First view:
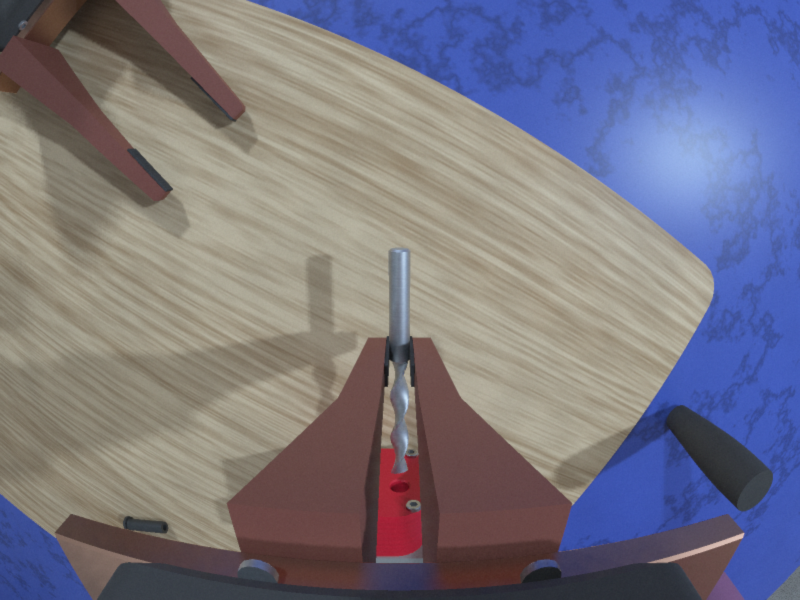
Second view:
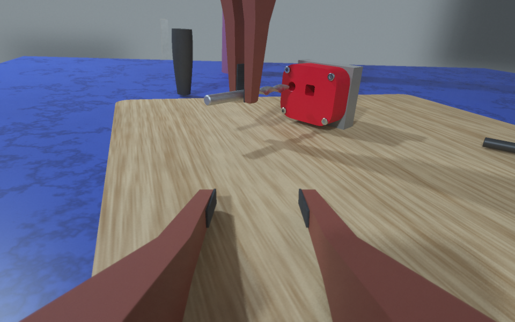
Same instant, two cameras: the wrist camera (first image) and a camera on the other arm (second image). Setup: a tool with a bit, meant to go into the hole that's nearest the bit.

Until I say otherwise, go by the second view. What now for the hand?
It's lined up and straight, so guide it straight in.
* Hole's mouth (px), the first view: (399, 485)
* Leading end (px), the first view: (399, 470)
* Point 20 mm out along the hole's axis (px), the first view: (399, 447)
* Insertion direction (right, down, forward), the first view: [0.00, 0.97, 0.24]
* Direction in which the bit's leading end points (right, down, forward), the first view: [0.00, 0.97, 0.25]
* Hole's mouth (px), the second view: (291, 86)
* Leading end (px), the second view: (286, 87)
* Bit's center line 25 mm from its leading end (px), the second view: (267, 90)
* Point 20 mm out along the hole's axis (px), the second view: (277, 88)
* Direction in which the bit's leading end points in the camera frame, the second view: [0.67, -0.26, 0.70]
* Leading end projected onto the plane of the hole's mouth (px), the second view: (291, 86)
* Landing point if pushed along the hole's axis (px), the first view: (399, 485)
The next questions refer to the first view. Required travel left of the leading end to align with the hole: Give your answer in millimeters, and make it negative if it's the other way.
-0.1
